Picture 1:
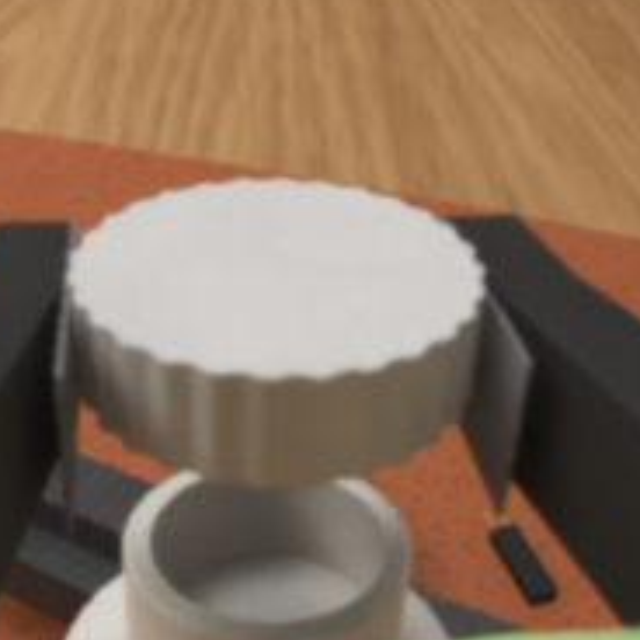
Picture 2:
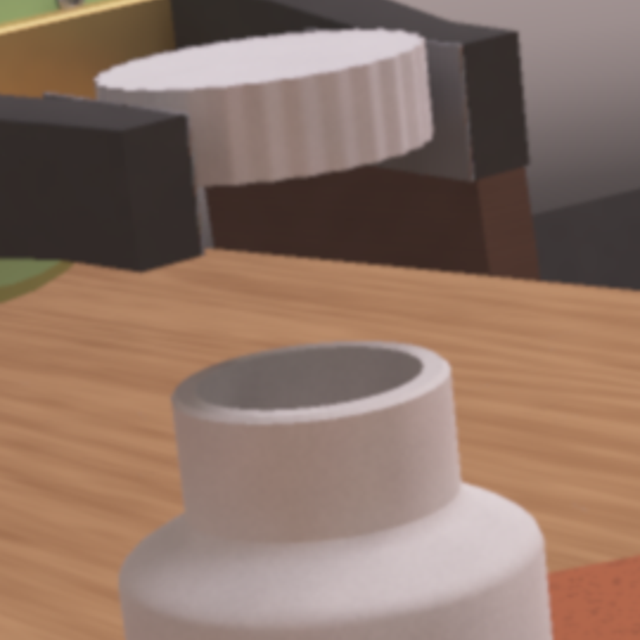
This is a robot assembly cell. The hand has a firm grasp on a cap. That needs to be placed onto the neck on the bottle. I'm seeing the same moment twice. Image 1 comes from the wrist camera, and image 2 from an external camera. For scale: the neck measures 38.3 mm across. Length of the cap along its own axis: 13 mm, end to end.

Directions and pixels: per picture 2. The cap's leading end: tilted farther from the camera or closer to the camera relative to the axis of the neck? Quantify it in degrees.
closer, 1°
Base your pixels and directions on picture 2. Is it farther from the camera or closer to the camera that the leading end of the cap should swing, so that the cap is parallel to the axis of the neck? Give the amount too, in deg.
farther, 1°
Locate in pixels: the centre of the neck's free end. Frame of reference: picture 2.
(308, 377)
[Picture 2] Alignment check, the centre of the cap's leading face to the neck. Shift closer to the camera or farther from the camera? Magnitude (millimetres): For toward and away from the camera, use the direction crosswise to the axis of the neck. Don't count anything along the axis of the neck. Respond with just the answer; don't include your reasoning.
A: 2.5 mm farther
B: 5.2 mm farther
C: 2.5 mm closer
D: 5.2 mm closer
D
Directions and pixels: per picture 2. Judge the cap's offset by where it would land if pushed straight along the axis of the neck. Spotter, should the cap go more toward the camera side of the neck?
Yes
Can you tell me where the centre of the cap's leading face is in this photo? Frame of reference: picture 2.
(268, 153)
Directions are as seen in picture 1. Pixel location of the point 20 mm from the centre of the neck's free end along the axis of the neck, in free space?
(275, 413)
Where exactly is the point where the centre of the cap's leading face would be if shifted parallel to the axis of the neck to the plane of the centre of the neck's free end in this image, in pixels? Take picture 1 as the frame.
(263, 566)
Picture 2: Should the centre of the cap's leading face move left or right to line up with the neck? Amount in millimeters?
right, 2.1 mm
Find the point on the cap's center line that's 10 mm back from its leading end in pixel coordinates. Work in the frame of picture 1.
(275, 285)
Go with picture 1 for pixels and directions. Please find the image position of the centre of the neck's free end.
(268, 538)
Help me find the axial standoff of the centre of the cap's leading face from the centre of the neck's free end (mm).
30.6 mm
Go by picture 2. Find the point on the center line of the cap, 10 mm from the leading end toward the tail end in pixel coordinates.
(260, 79)
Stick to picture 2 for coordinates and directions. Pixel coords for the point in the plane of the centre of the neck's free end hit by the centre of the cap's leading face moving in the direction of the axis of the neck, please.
(292, 369)
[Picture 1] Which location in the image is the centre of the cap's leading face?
(273, 363)
